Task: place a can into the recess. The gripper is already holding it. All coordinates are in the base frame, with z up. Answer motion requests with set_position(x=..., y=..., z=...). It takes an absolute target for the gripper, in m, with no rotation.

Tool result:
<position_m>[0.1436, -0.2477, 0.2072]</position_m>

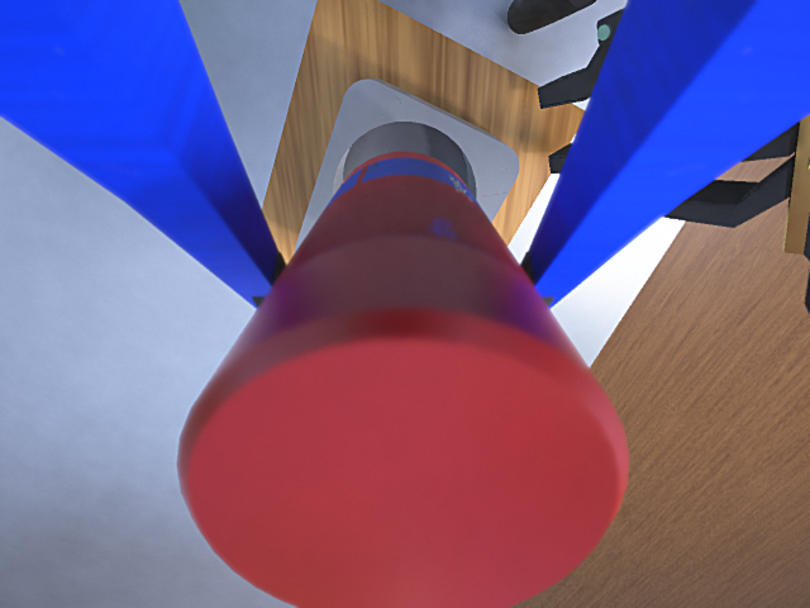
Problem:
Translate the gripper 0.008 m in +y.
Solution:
set_position(x=0.1436, y=-0.2397, z=0.2072)
